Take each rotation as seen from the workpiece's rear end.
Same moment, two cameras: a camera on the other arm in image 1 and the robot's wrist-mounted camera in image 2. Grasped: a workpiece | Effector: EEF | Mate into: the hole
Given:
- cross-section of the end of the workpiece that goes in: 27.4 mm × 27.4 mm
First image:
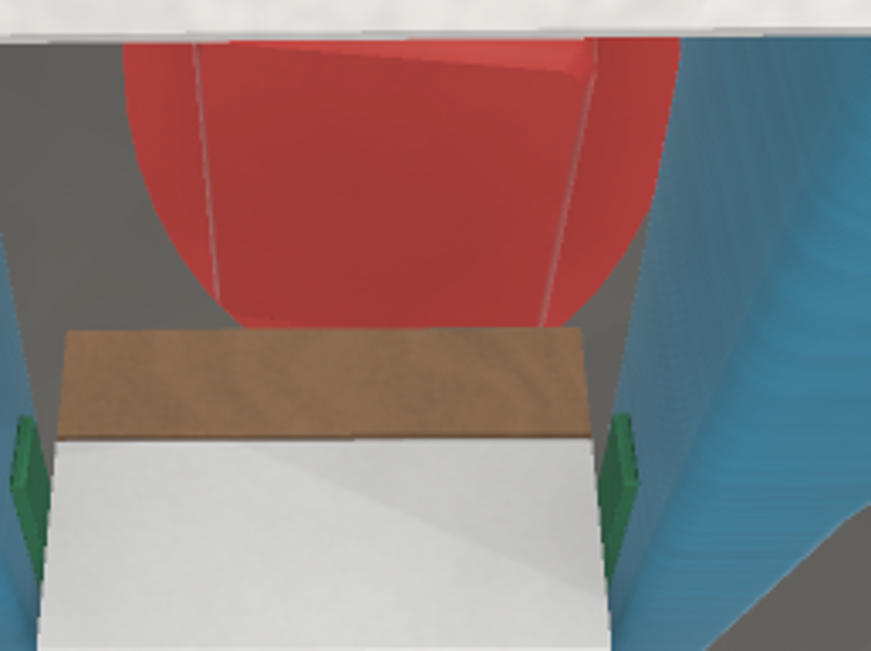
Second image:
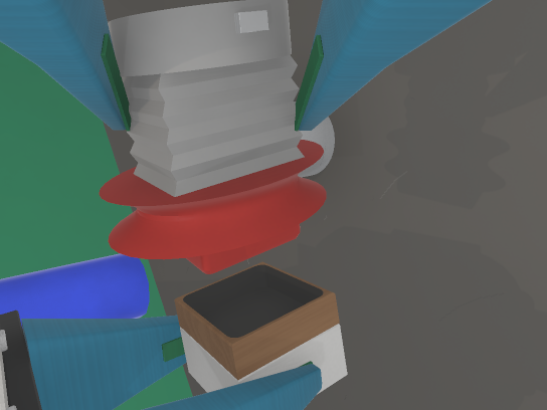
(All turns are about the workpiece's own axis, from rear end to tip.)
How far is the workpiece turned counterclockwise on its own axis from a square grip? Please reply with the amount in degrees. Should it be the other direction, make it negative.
30.5
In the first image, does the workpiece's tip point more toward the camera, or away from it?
toward
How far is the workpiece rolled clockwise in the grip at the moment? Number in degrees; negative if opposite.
-30.5
